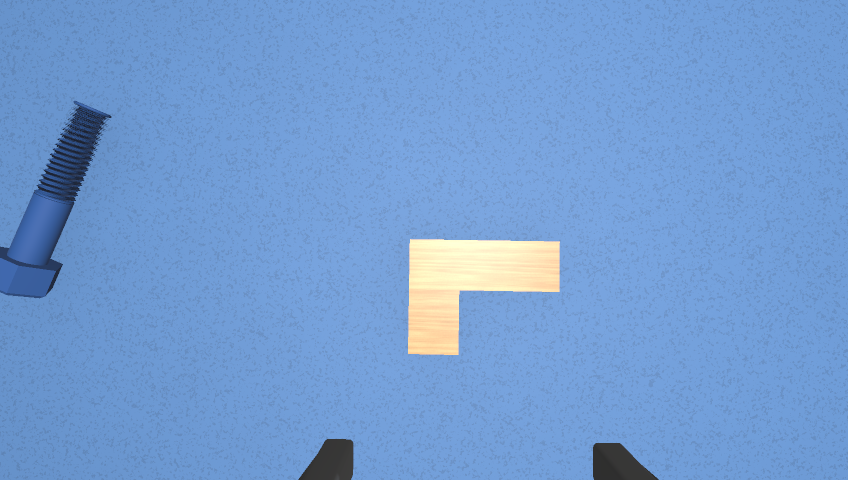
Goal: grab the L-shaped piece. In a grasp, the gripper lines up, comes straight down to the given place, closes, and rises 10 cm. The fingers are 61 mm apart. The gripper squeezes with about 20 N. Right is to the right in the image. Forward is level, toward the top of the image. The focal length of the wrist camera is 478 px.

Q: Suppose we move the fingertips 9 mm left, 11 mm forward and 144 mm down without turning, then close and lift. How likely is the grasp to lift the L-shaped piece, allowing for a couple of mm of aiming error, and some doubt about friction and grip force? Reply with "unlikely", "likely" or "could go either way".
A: could go either way
